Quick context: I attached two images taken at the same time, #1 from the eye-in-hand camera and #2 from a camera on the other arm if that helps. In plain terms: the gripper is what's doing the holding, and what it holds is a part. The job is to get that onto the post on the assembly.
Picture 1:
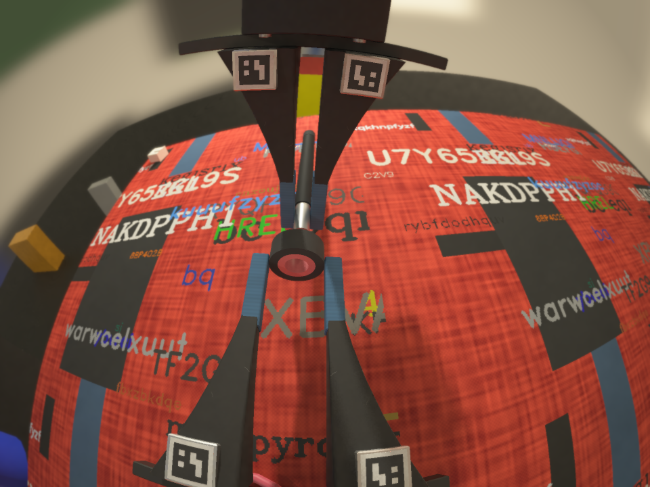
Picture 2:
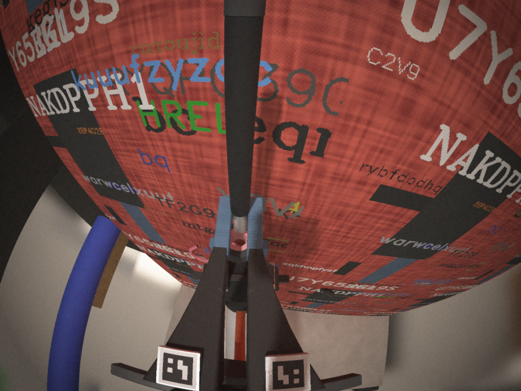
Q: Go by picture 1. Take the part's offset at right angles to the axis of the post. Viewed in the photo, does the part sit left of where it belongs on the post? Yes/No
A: Yes
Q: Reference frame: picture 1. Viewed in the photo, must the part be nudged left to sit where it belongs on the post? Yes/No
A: No
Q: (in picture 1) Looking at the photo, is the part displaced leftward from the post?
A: Yes
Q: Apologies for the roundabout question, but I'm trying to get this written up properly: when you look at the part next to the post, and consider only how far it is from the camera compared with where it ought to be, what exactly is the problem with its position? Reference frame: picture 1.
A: It's too close to the camera
